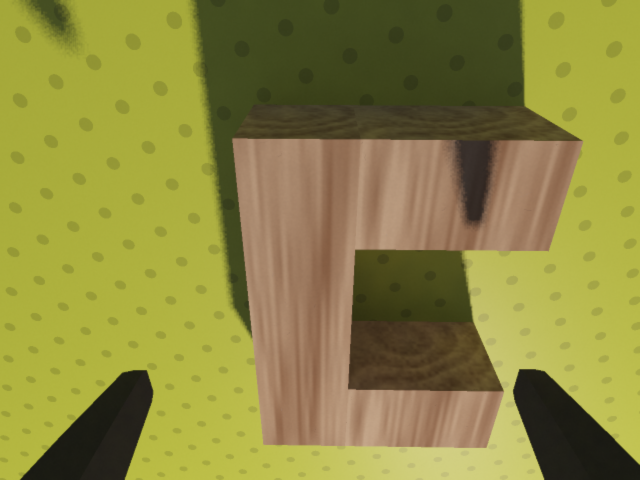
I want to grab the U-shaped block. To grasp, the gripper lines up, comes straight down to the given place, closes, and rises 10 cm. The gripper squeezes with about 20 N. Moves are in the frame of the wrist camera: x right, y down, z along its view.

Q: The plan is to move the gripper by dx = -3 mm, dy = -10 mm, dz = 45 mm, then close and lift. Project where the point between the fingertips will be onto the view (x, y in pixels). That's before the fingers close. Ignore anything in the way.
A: [318, 307]

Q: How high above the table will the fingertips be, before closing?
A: 15 mm

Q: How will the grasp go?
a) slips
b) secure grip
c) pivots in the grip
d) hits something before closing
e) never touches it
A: b
